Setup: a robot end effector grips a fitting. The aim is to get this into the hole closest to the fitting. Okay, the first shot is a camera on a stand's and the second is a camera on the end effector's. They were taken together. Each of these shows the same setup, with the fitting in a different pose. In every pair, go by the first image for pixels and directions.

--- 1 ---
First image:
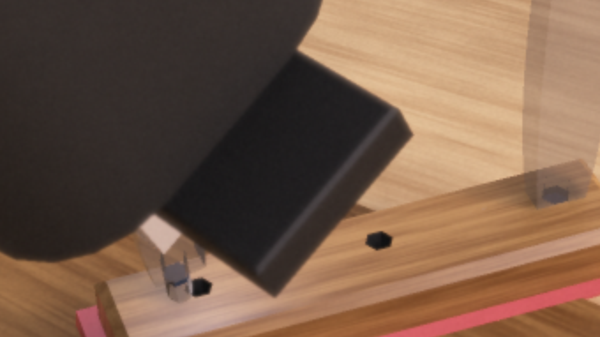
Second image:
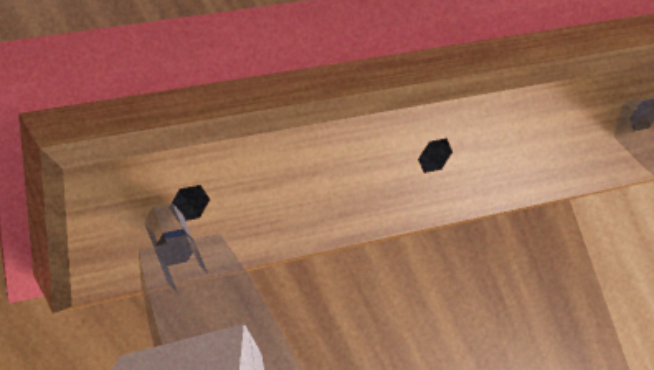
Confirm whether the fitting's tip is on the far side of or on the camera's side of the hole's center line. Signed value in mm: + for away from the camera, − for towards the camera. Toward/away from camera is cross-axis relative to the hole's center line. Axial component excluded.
-1.5

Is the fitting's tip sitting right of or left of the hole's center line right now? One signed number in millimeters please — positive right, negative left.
-2.8

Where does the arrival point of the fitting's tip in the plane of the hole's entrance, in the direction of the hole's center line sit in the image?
(180, 295)

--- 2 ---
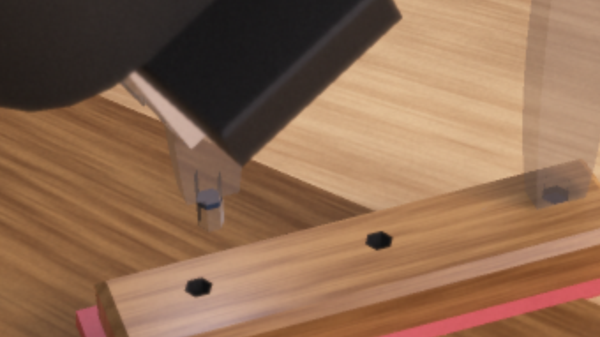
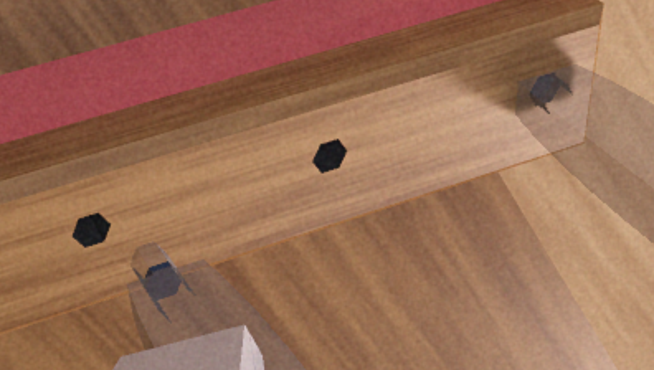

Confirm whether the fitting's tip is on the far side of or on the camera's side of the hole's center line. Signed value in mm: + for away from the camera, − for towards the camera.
2.6

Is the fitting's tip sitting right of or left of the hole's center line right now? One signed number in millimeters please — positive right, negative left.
2.7

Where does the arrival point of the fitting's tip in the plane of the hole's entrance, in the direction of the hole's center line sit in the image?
(215, 274)

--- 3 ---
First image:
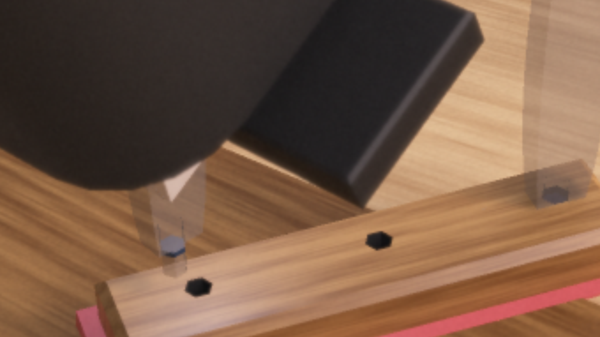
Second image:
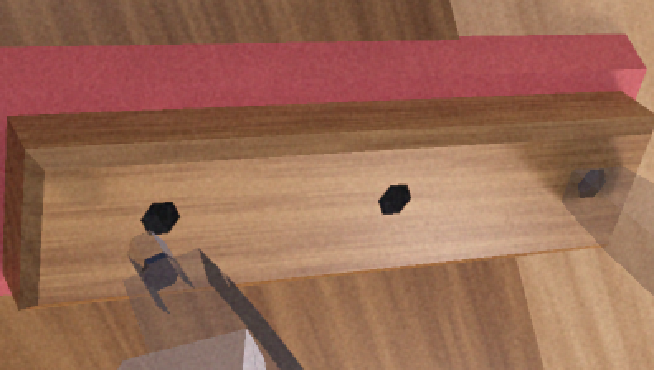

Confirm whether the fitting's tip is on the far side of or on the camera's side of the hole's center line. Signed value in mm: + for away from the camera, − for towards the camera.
-1.0

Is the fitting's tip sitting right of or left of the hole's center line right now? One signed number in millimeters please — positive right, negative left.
-3.4

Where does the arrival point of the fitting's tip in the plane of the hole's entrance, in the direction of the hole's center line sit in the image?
(176, 293)

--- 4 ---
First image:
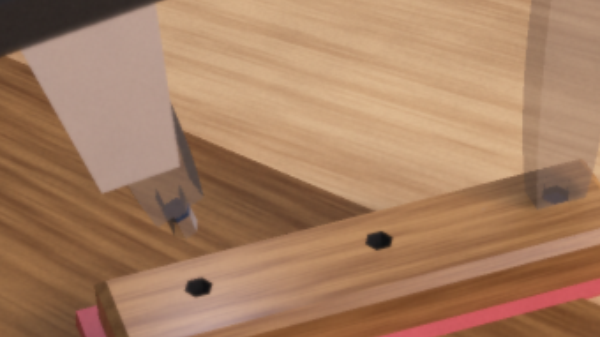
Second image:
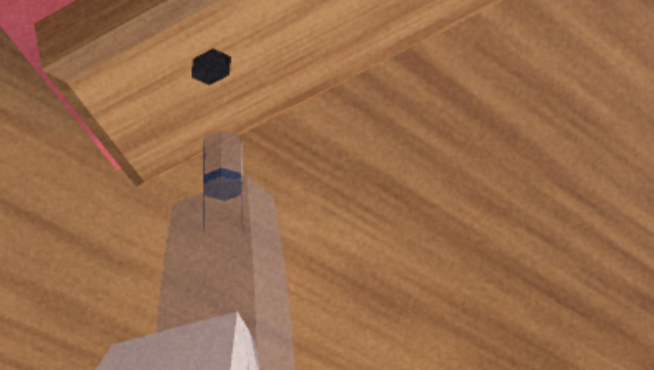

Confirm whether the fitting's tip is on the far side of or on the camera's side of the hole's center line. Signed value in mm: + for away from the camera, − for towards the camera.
0.6

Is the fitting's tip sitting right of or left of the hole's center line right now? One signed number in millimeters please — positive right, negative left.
-1.1

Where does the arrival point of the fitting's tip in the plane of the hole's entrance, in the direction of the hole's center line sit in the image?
(190, 285)

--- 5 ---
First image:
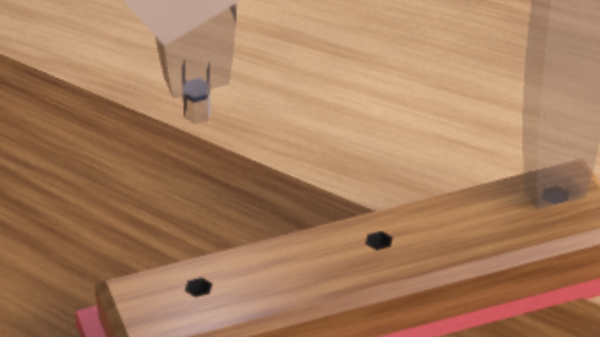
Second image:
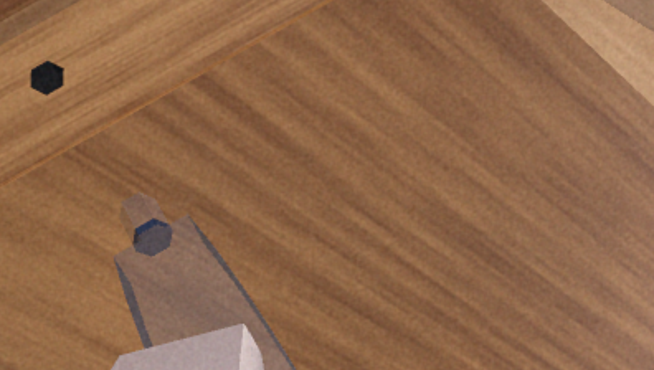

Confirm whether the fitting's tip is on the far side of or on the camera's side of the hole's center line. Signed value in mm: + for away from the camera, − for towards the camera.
1.8

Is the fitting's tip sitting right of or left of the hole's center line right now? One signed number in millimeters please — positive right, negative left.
1.8

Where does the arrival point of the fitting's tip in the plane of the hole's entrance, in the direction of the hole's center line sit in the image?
(210, 278)
